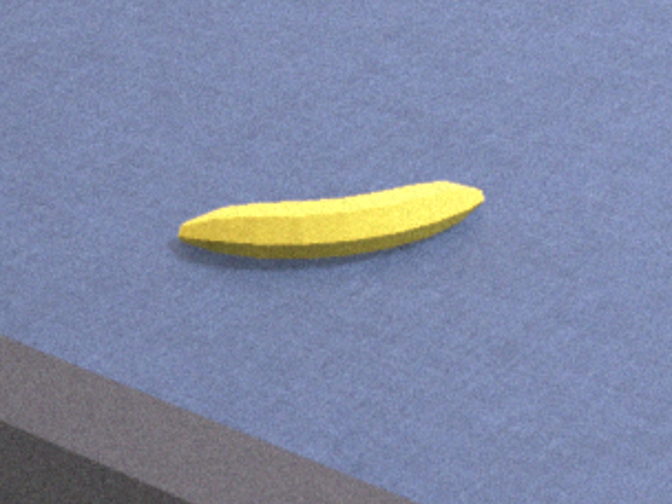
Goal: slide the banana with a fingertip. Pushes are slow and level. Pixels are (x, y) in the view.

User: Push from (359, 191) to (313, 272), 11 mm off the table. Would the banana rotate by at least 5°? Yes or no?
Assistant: Yes
